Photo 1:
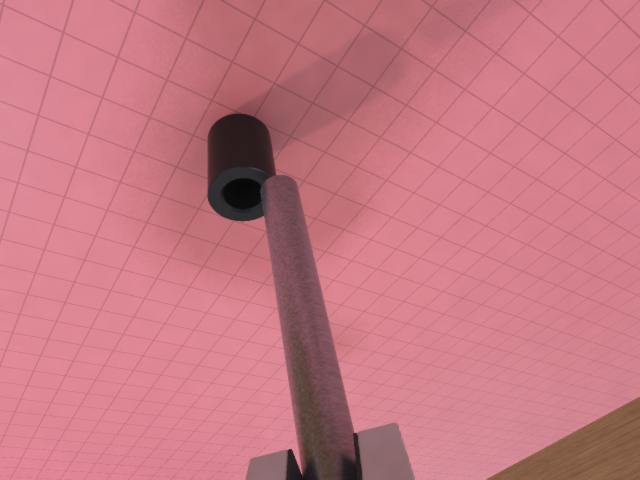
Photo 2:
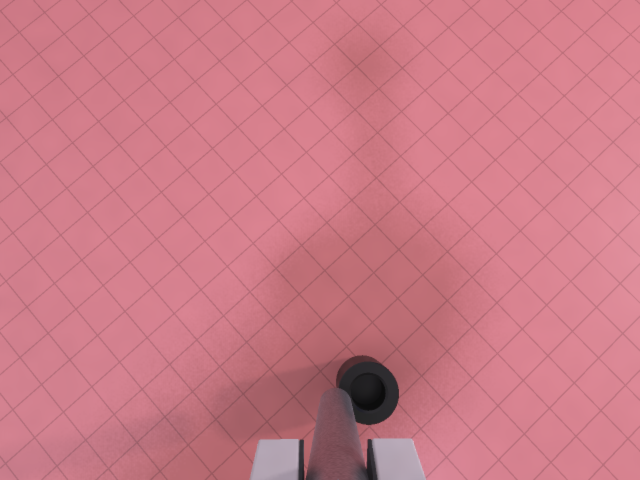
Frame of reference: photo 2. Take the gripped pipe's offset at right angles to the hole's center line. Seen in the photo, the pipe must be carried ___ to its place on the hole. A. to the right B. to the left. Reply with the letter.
A

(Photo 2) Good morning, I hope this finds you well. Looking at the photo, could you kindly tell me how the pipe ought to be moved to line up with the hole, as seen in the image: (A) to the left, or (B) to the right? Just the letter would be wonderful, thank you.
B

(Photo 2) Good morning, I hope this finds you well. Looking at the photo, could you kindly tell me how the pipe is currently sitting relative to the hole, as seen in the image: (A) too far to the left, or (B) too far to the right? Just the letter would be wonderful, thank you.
A

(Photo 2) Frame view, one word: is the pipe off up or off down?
down

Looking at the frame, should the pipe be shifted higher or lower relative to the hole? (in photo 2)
Higher

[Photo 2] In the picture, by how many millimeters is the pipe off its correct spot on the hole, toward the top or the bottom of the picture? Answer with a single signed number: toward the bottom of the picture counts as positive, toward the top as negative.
+4 mm
